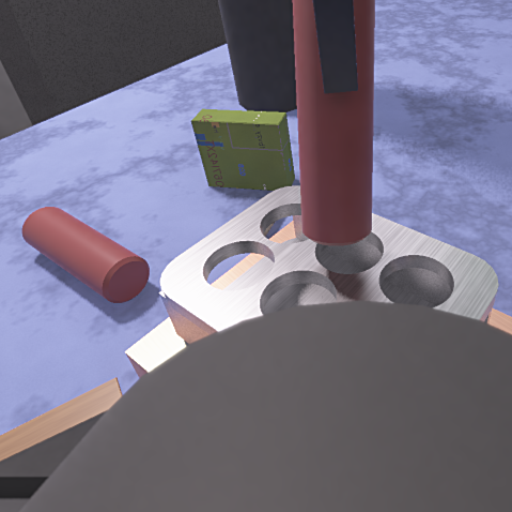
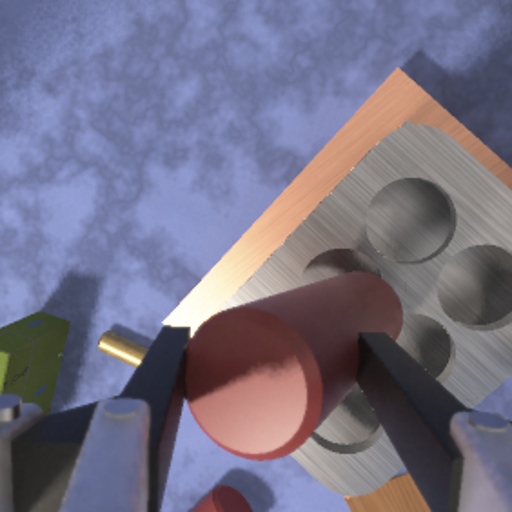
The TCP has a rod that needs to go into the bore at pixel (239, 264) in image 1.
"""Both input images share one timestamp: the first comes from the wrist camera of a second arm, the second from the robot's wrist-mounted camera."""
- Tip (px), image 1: (337, 233)
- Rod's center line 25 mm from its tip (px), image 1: (336, 171)
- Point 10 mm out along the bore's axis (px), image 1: (234, 245)
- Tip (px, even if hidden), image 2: (359, 313)
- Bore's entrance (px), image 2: (344, 415)
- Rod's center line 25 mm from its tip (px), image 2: (339, 326)
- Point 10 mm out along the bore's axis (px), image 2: (345, 428)
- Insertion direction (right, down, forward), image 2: [0.19, -0.13, 0.97]
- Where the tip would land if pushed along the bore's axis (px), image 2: (357, 303)
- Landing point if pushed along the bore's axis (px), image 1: (339, 259)

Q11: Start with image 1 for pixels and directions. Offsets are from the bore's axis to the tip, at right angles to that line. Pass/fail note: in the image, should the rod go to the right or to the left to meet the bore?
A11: To the left

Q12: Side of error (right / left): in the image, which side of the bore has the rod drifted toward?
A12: Right

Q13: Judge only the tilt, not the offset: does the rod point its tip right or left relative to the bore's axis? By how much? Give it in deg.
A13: 6° left

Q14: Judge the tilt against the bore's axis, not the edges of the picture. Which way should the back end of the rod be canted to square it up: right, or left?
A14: It should be canted left.

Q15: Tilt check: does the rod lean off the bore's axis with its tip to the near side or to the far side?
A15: Near side

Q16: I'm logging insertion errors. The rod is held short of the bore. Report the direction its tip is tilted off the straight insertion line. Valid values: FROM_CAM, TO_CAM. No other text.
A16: TO_CAM

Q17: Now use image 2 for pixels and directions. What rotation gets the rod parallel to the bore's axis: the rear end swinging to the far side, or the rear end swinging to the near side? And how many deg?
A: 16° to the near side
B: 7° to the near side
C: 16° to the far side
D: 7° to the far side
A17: D

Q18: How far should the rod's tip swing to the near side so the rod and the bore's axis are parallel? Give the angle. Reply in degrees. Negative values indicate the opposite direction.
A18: 7
